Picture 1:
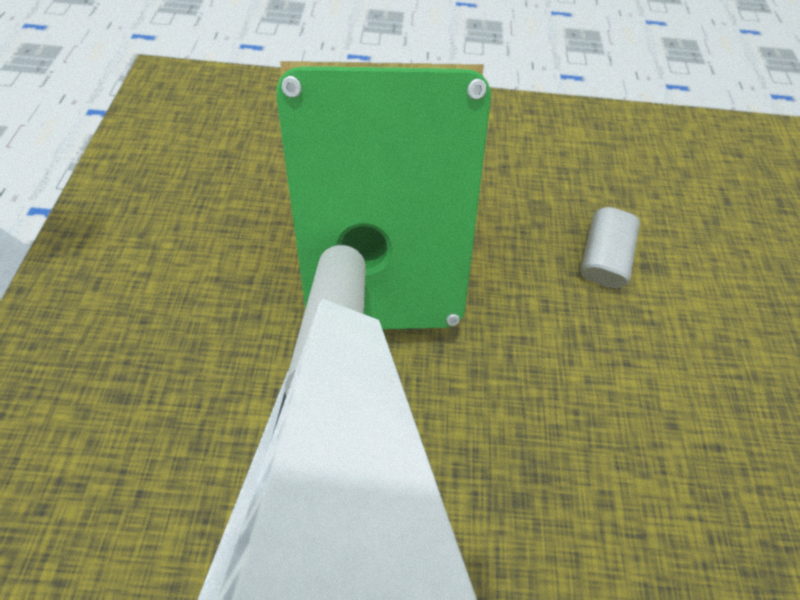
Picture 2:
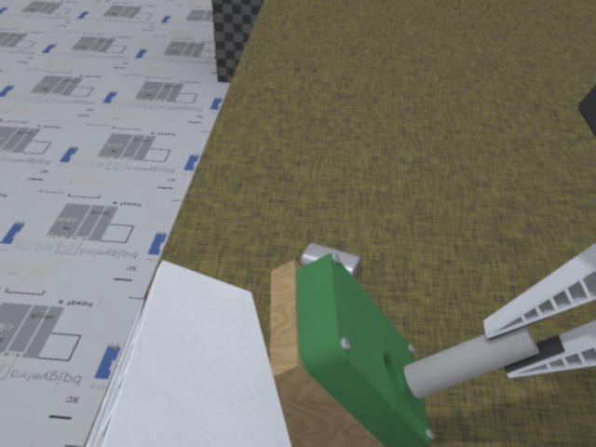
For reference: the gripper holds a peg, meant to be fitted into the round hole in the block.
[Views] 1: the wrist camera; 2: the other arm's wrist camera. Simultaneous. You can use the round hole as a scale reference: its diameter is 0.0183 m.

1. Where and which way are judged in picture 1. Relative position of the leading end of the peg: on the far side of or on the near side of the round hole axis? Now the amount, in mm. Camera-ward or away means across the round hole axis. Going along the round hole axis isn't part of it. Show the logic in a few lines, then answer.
Picture 1: tip at [342, 266], round hole at [364, 250]
Picture 2: tip at [412, 382], round hole at [393, 371]
Let g be the gap along the axis, d the offset away from picture 1's camera, and s the offset to the right in picture 1
s ≈ -7.7 mm
In picture 1 it looks 6.6 mm out along the axis: 0.41 g + 0.91 d + 0.06 s = 6.6
In picture 2 it looks 6.6 mm out along the axis: 0.96 g + 0.2 d + 0.21 s = 6.6
Solving: g = 7.7 mm, d = 4.3 mm
Final answer: Far side, 4.3 mm

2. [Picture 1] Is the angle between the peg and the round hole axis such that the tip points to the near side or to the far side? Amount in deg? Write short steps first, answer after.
Tip at [342, 266]
20 mm back along its center line: [337, 294]
If it were straight, that would be at [338, 293]
The difference has a component of 0.5 px to the far side
At about 2.58 px/mm, that's 0.5 / 2.58 = 0.2 mm
Its tail end leans asin(0.2 / 20) = 1° that way, so its tip points to the near side
Final answer: Near side, 1°

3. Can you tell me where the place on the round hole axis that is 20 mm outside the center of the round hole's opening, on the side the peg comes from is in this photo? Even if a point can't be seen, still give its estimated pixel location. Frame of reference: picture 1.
[363, 274]

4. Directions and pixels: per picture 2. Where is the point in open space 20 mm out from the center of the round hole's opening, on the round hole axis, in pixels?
[427, 357]

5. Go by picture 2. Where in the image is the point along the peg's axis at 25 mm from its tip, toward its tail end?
[456, 364]

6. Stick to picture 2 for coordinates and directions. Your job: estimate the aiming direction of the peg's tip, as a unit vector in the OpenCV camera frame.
[-0.84, 0.43, 0.32]

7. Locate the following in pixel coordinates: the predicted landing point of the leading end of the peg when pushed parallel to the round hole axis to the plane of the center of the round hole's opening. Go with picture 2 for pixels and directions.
[398, 387]

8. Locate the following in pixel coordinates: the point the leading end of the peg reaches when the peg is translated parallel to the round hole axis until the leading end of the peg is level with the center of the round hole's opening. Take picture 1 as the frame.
[343, 258]

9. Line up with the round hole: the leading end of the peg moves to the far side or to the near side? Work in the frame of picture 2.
Far side

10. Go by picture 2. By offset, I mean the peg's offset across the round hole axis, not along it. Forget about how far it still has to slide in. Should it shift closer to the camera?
No

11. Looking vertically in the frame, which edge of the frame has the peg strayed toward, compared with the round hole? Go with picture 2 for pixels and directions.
The bottom edge

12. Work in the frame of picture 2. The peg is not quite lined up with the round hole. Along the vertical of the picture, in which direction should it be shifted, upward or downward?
Upward
